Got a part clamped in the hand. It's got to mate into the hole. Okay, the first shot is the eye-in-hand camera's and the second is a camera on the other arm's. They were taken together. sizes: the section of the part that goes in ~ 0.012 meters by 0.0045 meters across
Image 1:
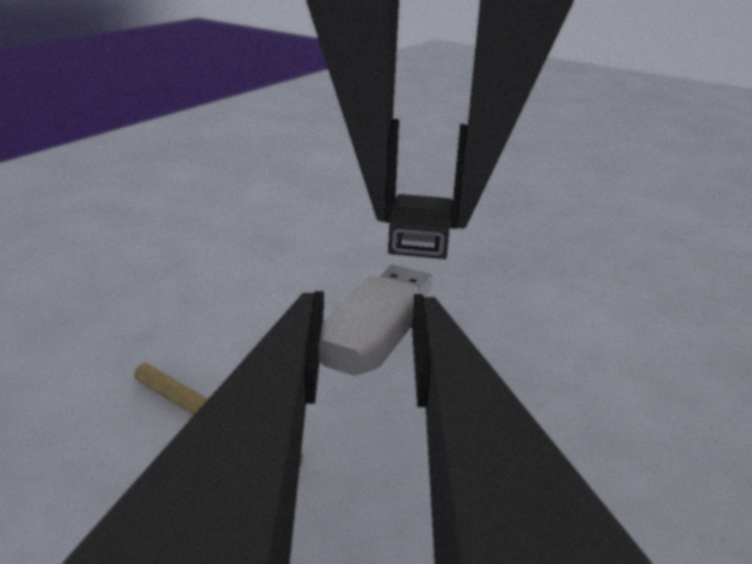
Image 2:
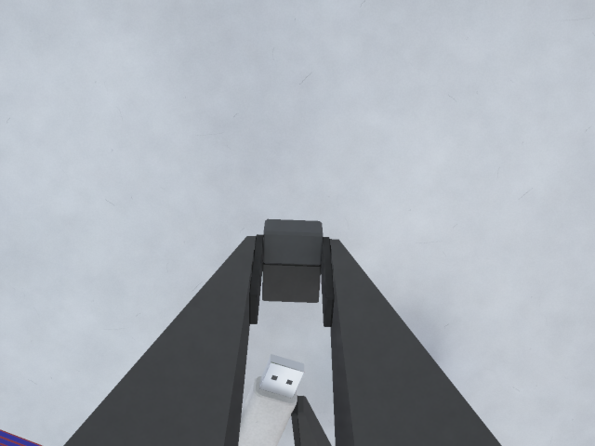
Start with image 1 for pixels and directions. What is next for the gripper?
Swing the part's rear end 17° right and 3° to the near side, pivoting on its tip. Shift the part 2 mm to the far side. Then slide it straight in.
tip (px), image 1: (411, 276)
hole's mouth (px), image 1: (418, 242)
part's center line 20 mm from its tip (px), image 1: (380, 311)
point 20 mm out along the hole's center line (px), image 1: (412, 274)
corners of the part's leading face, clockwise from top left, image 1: (390, 263), (433, 273), (432, 288), (390, 278)
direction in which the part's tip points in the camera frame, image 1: [0.42, -0.43, 0.80]
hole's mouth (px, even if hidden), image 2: (290, 294)
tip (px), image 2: (287, 362)
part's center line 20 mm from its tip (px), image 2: (268, 406)
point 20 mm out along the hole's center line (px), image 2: (288, 346)
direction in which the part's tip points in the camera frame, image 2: [0.33, -0.86, -0.39]
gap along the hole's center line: 25 mm
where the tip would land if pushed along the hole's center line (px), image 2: (290, 297)
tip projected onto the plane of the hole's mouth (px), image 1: (418, 235)
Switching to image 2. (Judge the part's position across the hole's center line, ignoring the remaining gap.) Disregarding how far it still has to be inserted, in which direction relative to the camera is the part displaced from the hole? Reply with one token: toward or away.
toward
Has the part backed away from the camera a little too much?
No
